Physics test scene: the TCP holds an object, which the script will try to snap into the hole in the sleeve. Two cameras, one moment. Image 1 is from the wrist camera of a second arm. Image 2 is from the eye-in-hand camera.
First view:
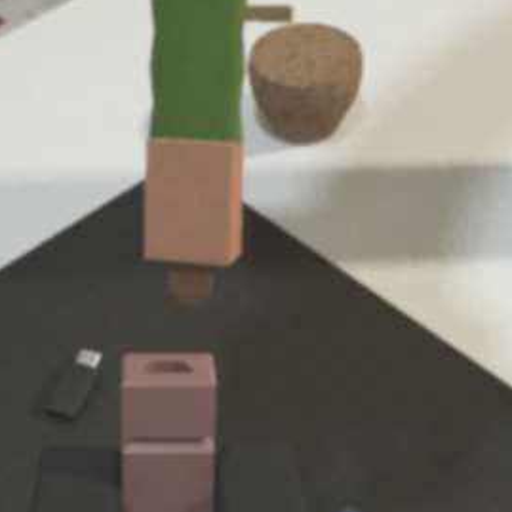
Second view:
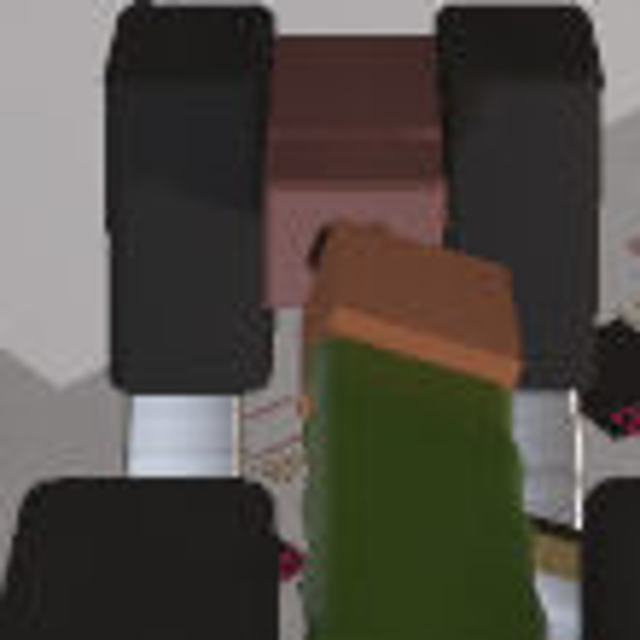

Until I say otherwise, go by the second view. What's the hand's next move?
Swing the object's rear end 4° to the far side, pivoting on its tip. Turn it 18° counterclockwise, as seen from its rear end. Shift the object 2.4 mm left and 2.2 mm to the far side. Then push it straight in.
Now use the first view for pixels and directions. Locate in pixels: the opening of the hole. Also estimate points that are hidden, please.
(168, 366)
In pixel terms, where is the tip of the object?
(191, 304)
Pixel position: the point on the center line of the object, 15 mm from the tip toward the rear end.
(195, 157)
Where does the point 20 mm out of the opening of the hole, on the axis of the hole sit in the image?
(170, 174)
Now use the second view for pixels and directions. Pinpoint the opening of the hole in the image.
(353, 247)
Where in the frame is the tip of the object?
(401, 255)
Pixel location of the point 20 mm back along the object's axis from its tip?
(411, 418)
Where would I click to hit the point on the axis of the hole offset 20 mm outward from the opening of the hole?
(352, 433)
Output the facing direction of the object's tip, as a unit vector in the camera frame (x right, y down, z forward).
[-0.04, -0.18, 0.98]
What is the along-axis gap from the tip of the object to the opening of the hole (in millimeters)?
5.9
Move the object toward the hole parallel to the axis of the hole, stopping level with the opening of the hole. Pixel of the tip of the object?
(400, 207)
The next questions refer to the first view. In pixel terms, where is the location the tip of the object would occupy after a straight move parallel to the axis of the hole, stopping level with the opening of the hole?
(190, 357)
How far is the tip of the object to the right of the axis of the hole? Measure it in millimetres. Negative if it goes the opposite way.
+2.3
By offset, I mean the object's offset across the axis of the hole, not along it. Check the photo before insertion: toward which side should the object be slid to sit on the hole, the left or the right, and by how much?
The left, 2.3 mm
